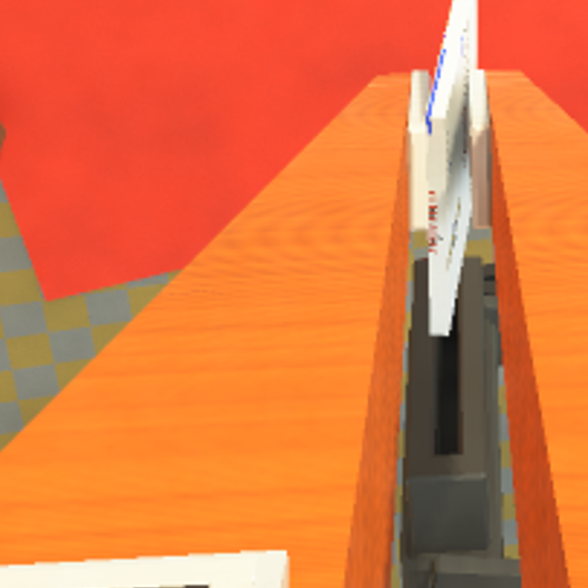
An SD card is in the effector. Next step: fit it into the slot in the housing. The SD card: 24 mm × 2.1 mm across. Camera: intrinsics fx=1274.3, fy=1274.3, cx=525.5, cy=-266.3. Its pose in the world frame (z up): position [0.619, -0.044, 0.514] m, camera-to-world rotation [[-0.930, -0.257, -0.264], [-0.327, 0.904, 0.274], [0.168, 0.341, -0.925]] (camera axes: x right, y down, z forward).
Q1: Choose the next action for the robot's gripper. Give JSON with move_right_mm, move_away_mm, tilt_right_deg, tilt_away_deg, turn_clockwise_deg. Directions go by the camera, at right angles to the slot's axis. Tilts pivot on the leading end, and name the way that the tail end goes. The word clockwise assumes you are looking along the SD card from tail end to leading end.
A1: {"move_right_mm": -1.7, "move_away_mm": -2.7, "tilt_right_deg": -2, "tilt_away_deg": -1, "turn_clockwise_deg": -8}

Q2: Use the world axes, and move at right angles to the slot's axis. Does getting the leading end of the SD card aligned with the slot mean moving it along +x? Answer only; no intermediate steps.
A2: Yes

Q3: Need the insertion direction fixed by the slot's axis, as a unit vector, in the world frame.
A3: [-0.36, 0.93, -0.11]

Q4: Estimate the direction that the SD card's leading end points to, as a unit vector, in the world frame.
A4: [-0.33, 0.94, -0.09]

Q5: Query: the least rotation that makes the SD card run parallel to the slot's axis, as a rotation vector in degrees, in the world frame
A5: [-1, 0, 2]

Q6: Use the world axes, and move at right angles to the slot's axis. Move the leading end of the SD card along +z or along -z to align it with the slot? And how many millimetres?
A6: +z, 2.5 mm

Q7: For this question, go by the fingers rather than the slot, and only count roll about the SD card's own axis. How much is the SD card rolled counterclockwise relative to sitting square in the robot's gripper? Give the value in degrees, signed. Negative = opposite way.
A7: -9

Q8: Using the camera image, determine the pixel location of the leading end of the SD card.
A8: (455, 251)

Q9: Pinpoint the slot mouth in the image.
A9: (447, 357)

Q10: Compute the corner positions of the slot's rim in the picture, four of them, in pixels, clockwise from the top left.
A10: (437, 275), (458, 274), (458, 450), (434, 451)

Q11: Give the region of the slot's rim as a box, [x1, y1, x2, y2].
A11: [434, 274, 458, 451]

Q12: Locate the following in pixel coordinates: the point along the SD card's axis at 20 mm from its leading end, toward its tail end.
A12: (453, 124)

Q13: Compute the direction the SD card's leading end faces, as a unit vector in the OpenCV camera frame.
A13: [-0.01, 0.90, 0.43]

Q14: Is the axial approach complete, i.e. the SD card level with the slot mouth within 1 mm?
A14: No

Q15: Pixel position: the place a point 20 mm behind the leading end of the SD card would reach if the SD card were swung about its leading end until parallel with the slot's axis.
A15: (448, 127)

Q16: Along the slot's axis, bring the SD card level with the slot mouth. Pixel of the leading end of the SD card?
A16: (460, 337)
